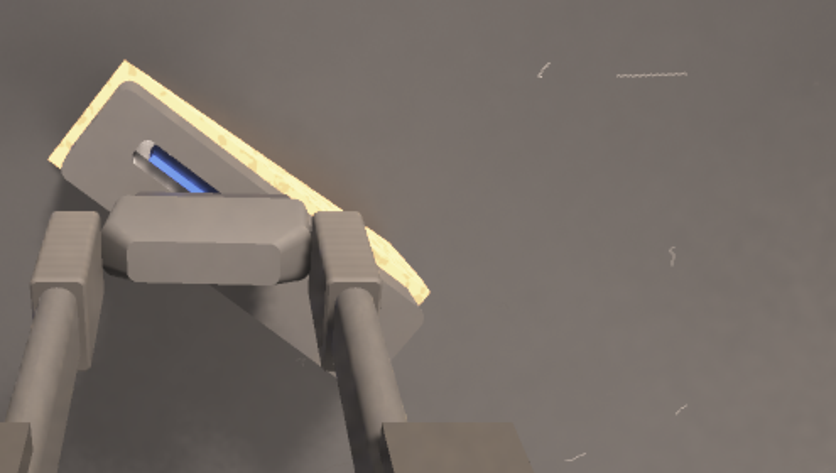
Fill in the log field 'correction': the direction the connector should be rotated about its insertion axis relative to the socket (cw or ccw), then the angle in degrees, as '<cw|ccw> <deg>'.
cw 38
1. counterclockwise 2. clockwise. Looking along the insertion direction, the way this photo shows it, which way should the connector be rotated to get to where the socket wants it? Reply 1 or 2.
2
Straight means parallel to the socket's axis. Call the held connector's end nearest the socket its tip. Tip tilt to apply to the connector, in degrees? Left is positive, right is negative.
+5°
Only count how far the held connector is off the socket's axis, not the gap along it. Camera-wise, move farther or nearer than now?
Nearer
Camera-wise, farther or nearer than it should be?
Farther
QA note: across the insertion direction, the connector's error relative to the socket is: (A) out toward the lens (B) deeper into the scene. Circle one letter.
B
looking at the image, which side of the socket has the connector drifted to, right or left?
right
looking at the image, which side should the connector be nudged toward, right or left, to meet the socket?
left
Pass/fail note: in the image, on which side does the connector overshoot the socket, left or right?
Right
